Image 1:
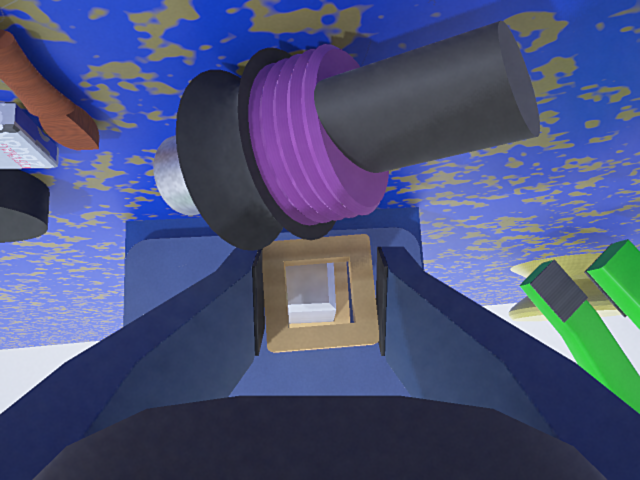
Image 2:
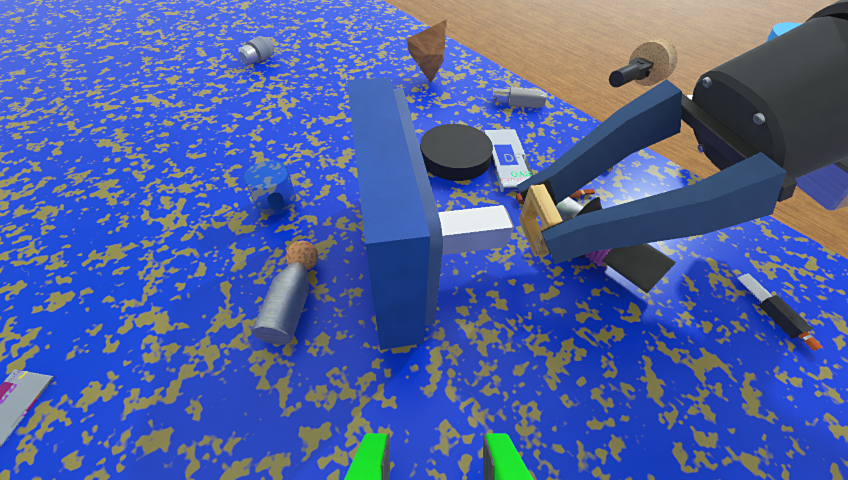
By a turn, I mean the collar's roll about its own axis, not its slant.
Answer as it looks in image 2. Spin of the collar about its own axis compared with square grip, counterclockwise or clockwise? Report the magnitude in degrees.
clockwise, 5 degrees
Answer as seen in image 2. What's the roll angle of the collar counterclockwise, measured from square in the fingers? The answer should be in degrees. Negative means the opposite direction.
-5
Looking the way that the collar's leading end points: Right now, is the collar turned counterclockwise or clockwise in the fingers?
counterclockwise
